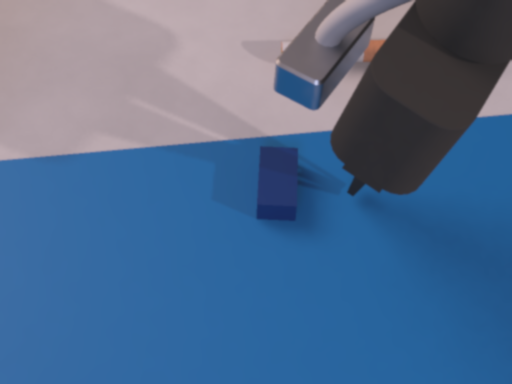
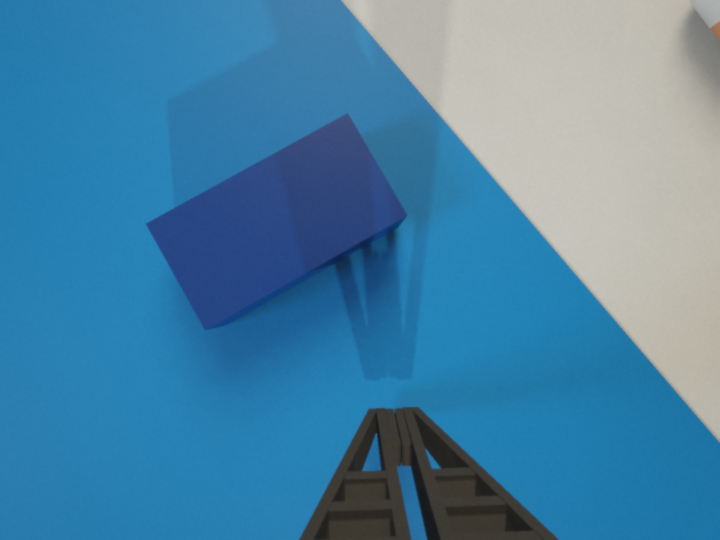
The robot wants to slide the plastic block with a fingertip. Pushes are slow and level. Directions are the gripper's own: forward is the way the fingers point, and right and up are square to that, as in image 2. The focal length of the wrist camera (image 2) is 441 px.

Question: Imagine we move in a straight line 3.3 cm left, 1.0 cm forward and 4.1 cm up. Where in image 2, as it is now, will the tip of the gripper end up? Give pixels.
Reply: (244, 234)

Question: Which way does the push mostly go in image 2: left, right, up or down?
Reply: up

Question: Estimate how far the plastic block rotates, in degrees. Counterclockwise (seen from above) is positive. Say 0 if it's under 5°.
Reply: -39
